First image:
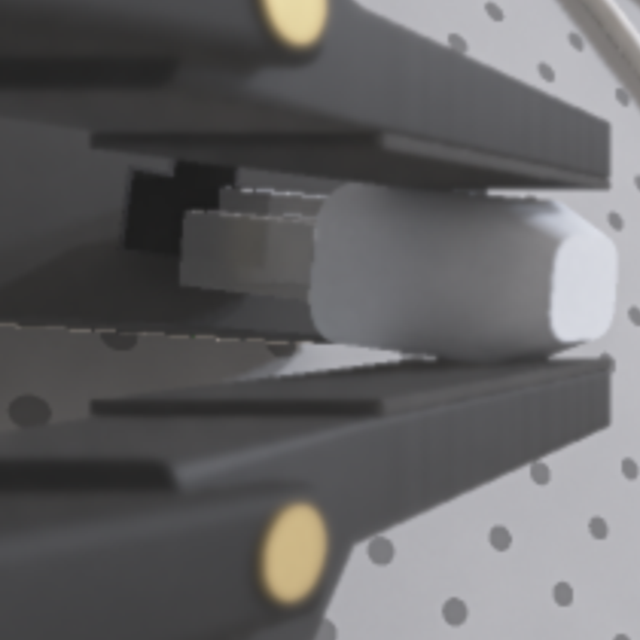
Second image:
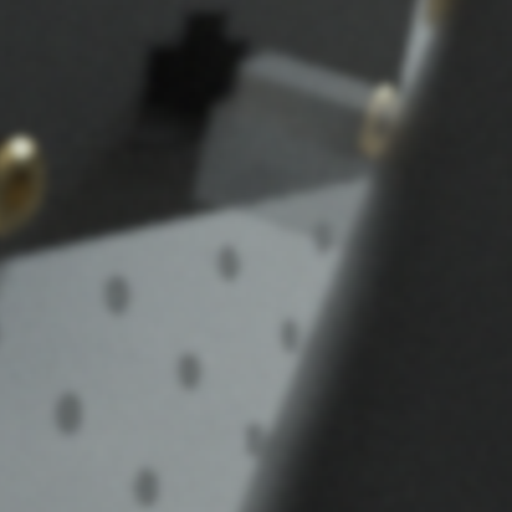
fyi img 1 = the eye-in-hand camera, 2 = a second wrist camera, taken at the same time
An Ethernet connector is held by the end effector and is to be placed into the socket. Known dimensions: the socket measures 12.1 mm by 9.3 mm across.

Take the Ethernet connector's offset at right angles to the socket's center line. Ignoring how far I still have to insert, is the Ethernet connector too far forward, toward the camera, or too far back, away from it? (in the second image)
It's too far back.

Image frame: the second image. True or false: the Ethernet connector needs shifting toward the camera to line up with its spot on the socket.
True

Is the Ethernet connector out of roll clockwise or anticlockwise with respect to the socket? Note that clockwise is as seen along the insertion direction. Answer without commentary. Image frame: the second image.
Anticlockwise
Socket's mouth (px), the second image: (194, 90)
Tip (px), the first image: (238, 247)
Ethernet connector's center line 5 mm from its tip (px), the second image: (301, 153)
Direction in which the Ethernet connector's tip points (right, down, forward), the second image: [-0.94, -0.32, 0.15]

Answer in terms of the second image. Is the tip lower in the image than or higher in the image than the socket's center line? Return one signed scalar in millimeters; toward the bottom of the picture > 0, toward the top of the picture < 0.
+1.8
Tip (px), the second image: (237, 130)
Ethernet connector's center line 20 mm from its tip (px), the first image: (418, 268)
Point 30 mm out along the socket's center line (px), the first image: (424, 212)
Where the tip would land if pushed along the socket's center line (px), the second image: (206, 120)
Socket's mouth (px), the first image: (199, 219)
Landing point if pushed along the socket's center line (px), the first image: (220, 248)

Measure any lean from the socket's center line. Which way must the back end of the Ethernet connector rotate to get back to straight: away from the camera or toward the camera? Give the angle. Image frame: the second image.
Toward the camera, 11.5°

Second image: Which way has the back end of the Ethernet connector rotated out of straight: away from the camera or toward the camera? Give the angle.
Away from the camera, 11.5°
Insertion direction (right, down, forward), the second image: [-0.90, -0.28, 0.34]
